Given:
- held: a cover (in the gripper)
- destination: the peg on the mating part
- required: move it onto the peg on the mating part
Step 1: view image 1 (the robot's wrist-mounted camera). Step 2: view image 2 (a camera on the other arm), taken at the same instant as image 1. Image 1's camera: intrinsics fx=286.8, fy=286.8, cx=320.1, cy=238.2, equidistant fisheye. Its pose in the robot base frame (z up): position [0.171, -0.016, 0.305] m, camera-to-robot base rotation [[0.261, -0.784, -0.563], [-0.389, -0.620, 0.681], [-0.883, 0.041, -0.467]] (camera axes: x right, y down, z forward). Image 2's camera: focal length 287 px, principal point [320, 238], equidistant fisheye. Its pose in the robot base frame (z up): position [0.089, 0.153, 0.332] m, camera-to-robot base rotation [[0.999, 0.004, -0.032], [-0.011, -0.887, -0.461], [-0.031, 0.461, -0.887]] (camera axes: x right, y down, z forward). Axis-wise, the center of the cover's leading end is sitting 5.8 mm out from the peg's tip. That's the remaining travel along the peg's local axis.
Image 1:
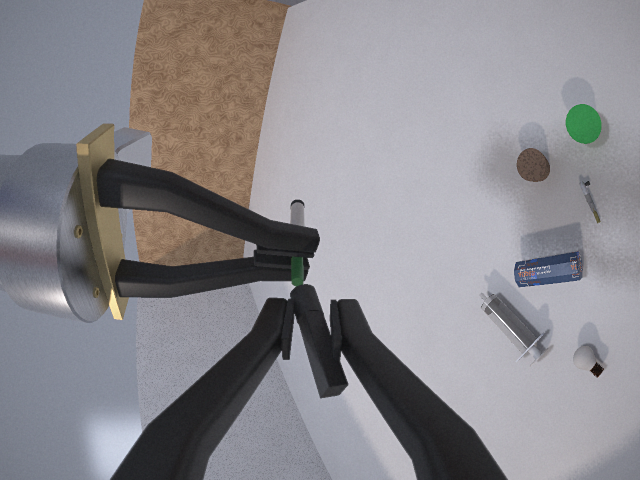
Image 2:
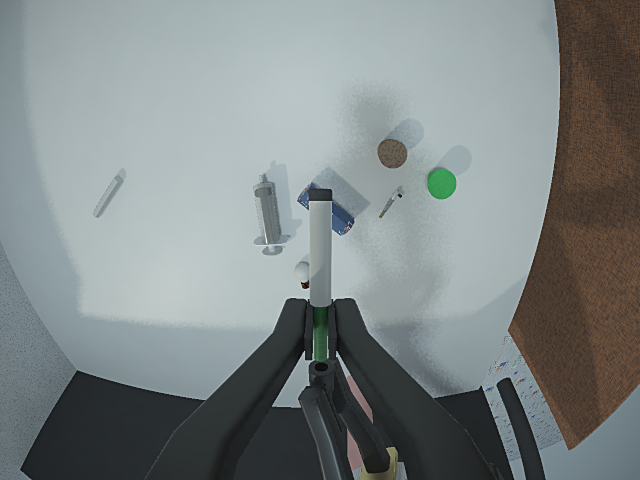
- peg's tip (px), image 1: [297, 282]
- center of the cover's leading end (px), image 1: [302, 292]
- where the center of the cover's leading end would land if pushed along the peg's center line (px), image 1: [302, 282]
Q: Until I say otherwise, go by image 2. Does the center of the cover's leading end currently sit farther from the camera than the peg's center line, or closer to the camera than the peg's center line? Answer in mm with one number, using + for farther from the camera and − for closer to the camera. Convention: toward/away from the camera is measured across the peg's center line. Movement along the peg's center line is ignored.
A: 2
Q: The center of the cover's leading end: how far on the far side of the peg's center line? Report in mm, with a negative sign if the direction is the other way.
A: 2
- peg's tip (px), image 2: [320, 357]
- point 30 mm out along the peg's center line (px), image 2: [320, 411]
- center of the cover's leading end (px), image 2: [321, 366]
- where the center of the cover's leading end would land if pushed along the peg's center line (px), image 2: [321, 355]
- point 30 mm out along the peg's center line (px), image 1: [298, 341]
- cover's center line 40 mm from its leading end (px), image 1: [329, 379]
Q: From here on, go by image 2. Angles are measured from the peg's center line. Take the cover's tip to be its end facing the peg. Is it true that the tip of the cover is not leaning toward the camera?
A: No
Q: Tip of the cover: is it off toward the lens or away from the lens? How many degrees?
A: Toward the lens, 11.9°
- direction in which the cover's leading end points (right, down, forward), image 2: [-0.02, -0.94, -0.33]
